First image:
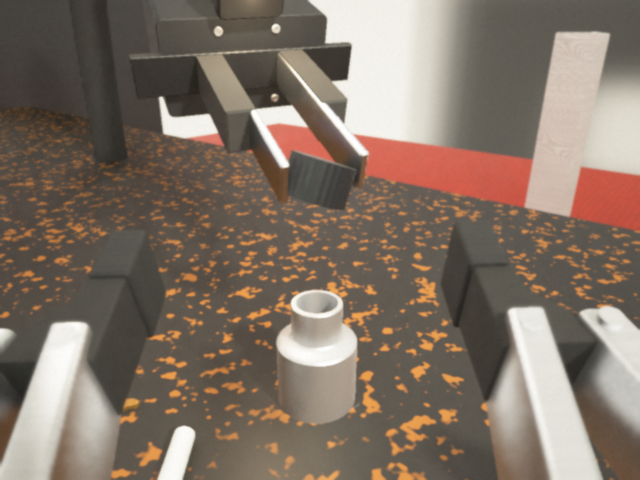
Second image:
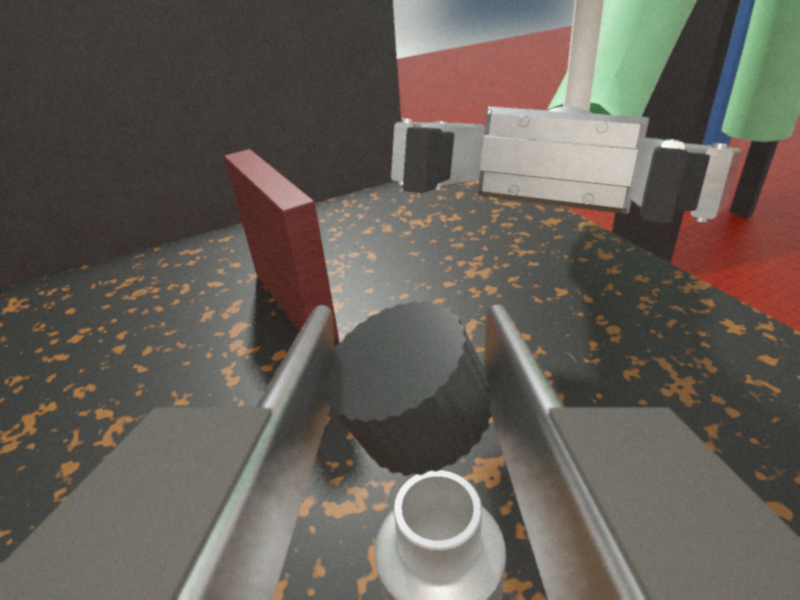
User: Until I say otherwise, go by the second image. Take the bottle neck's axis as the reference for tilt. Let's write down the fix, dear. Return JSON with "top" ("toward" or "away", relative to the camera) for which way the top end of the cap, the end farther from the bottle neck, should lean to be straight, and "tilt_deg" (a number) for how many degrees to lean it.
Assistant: {"top": "away", "tilt_deg": 3}

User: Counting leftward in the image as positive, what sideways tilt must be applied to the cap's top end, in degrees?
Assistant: -20°

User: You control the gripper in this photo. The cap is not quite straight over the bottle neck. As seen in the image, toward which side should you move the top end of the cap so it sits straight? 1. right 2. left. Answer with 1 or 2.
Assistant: 1

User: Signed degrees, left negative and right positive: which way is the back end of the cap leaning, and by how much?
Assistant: -20°

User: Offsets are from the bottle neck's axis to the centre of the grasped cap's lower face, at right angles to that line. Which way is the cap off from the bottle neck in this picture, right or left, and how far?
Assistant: Left, 1.3 mm

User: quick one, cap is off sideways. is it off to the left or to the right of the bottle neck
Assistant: to the left

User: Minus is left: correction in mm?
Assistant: 1.3 mm

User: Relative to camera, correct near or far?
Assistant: Far
